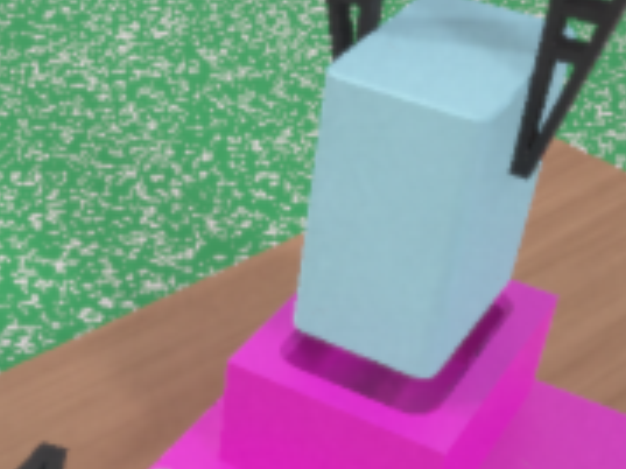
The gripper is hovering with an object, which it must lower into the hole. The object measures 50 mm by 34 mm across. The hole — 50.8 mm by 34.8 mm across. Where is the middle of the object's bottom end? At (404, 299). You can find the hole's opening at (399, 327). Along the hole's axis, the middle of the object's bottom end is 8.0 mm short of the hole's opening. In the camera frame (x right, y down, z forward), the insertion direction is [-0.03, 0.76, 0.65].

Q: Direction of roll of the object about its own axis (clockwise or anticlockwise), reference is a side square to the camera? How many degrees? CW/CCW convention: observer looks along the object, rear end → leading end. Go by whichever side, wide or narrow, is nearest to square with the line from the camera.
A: 18 degrees clockwise
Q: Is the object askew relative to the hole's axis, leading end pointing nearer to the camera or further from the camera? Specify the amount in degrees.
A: 0 degrees
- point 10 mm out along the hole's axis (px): (406, 292)
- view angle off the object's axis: 55 degrees
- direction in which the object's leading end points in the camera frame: [-0.03, 0.76, 0.65]
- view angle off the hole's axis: 54 degrees
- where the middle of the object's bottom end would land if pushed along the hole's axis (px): (399, 327)
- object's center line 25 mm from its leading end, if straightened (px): (423, 205)
